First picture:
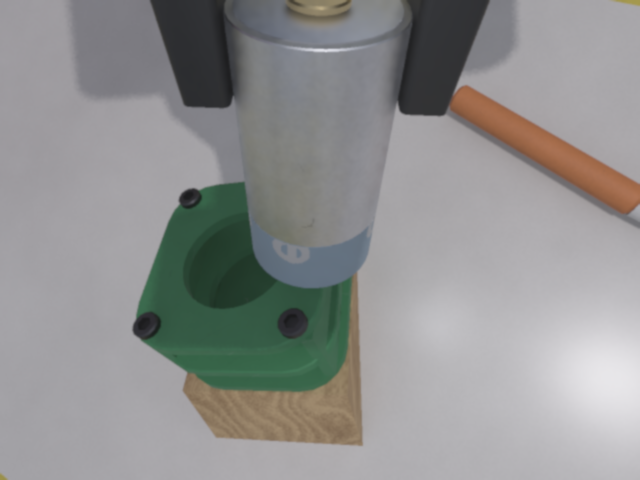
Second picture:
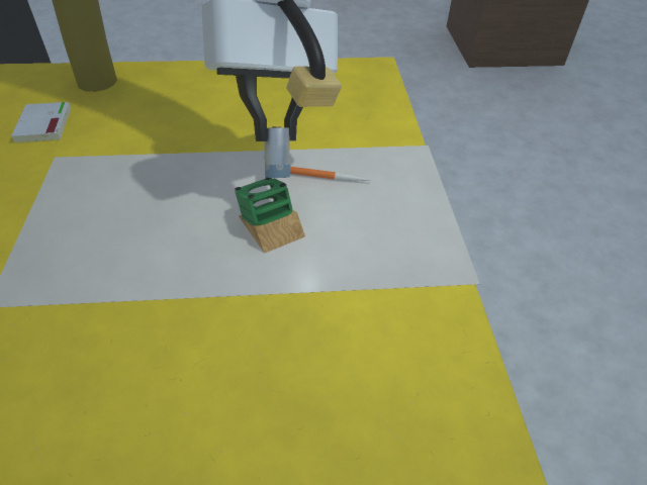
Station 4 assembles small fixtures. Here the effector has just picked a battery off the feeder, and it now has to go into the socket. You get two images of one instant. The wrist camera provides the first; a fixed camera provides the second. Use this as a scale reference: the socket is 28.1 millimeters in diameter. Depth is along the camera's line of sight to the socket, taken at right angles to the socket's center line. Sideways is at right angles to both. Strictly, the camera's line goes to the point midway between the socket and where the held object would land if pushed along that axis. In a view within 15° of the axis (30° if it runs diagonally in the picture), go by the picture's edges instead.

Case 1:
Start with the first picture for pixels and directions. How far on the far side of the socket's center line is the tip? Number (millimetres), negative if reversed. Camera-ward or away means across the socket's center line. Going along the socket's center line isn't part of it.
-12
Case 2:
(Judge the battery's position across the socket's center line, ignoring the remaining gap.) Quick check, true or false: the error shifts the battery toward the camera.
True
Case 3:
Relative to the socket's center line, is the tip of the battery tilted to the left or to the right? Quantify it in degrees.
Left, 16.4°
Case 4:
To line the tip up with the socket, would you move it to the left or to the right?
Left
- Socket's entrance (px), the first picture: (235, 257)
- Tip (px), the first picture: (311, 241)
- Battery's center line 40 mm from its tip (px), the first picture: (316, 72)
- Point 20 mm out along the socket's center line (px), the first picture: (197, 205)
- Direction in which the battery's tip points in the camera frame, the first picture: [-0.04, 0.65, 0.76]
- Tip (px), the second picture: (277, 177)
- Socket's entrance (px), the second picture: (260, 187)
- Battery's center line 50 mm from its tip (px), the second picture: (276, 127)
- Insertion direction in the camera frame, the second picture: [0.20, 0.89, 0.41]
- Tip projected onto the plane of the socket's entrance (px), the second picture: (278, 181)
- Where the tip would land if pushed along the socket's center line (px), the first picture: (316, 252)
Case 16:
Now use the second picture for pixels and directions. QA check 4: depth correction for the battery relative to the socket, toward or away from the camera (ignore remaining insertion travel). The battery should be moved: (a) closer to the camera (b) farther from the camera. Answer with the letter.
a
